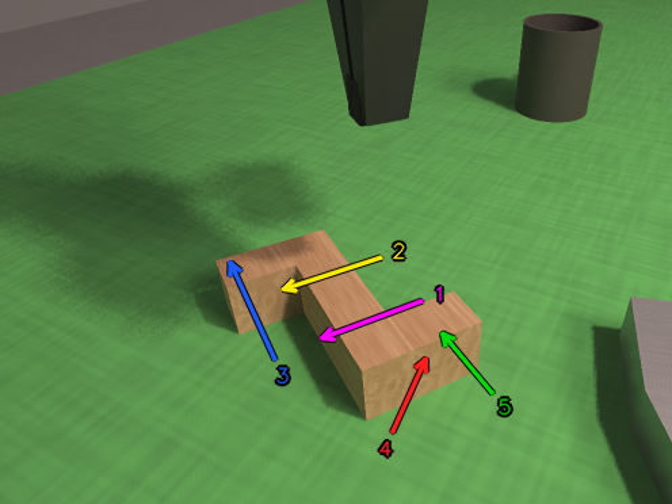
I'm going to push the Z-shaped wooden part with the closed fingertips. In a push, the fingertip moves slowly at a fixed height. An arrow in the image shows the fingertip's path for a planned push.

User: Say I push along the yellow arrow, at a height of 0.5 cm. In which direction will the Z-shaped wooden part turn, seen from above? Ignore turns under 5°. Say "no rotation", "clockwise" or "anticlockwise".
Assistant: anticlockwise
